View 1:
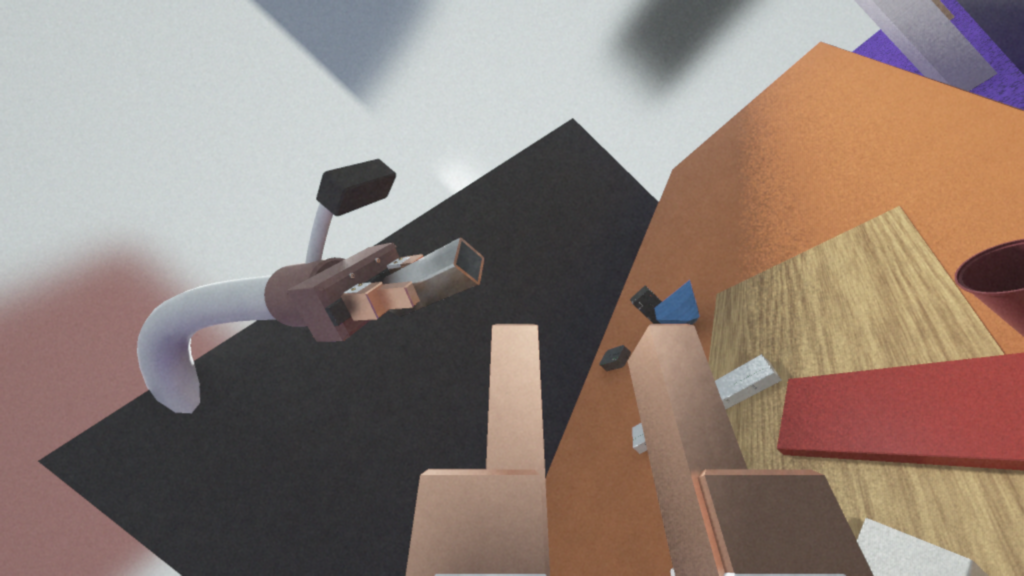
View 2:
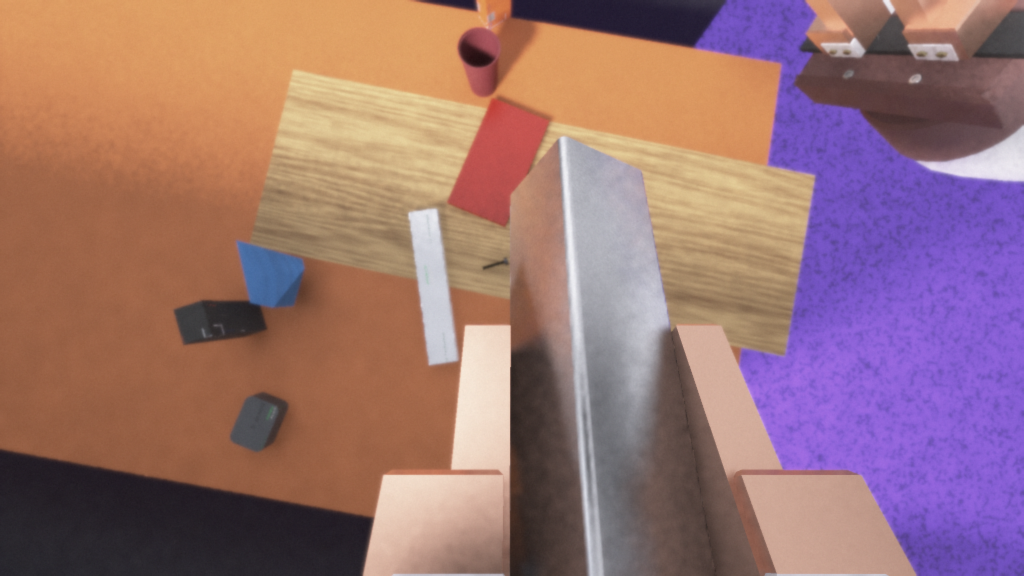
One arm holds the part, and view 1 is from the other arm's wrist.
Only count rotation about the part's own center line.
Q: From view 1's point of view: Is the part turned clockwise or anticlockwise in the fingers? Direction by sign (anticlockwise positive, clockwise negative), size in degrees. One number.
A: +28

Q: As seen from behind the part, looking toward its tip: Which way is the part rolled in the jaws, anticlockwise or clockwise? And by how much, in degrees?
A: 28° clockwise
